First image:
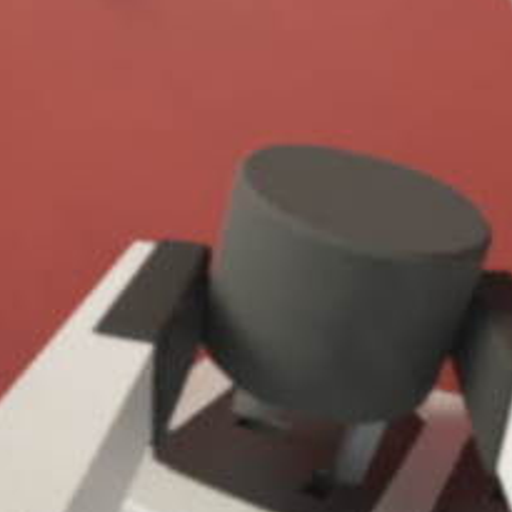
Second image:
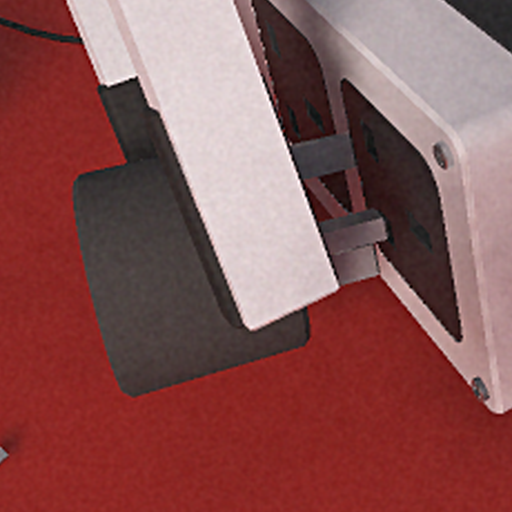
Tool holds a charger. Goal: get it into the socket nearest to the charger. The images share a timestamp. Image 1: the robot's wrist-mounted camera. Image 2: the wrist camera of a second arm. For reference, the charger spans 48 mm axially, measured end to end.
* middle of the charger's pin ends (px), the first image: (296, 421)
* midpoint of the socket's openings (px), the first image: (297, 438)
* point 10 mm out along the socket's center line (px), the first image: (302, 394)
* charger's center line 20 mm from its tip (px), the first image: (323, 336)
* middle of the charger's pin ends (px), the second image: (374, 213)
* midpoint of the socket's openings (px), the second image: (400, 211)
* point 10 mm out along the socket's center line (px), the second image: (352, 232)
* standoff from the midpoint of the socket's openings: 5.1 mm
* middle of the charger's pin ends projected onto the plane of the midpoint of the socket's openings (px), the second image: (399, 202)
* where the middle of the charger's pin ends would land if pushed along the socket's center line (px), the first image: (293, 443)
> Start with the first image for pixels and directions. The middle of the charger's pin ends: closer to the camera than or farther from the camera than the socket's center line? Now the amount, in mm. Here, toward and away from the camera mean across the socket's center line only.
1.8 mm closer
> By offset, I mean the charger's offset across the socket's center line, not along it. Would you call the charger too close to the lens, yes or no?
Yes
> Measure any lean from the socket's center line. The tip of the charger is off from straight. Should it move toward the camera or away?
toward
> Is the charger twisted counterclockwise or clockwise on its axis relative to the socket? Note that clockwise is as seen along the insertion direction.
counterclockwise
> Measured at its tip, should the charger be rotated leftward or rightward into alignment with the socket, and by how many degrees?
Rightward, 9°
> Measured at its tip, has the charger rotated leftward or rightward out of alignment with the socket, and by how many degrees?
Leftward, 9°
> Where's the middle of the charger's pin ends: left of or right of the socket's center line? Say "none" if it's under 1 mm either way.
none
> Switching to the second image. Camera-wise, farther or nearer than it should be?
Nearer
